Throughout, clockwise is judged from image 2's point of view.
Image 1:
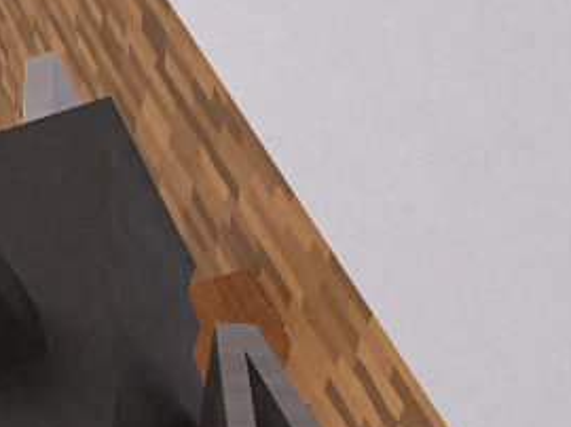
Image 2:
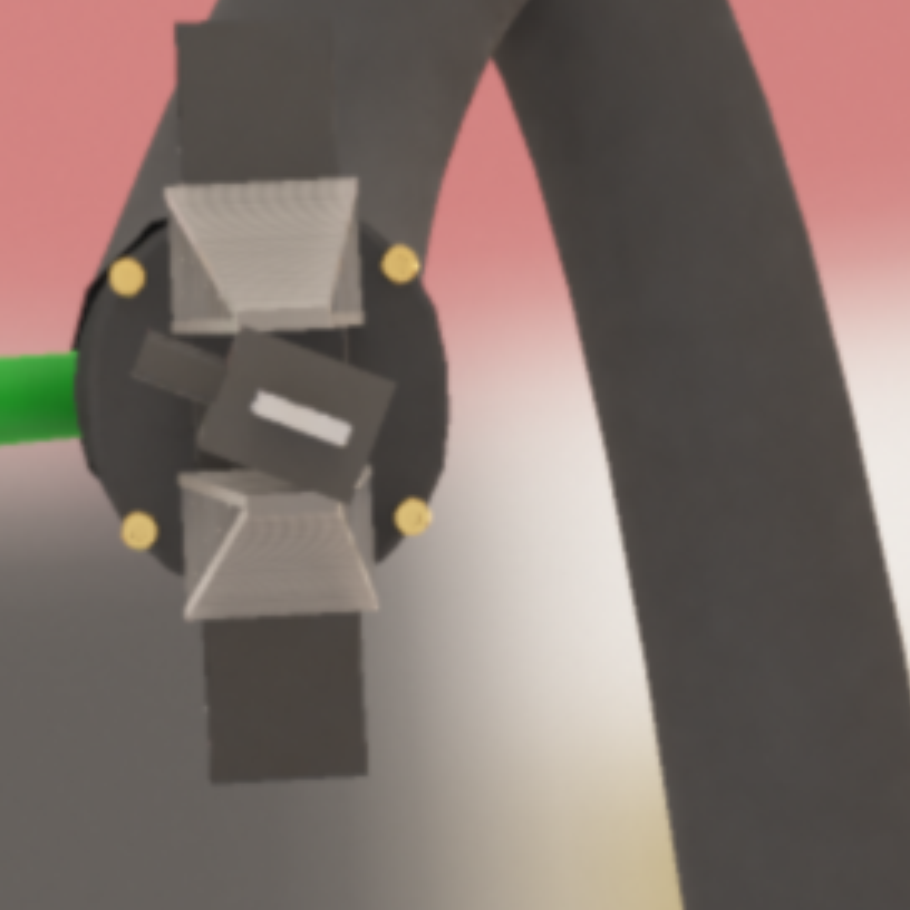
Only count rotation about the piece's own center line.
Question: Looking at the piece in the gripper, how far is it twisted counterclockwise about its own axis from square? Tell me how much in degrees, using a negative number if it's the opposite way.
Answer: -24

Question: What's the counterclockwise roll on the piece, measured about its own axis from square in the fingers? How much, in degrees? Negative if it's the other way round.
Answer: -24
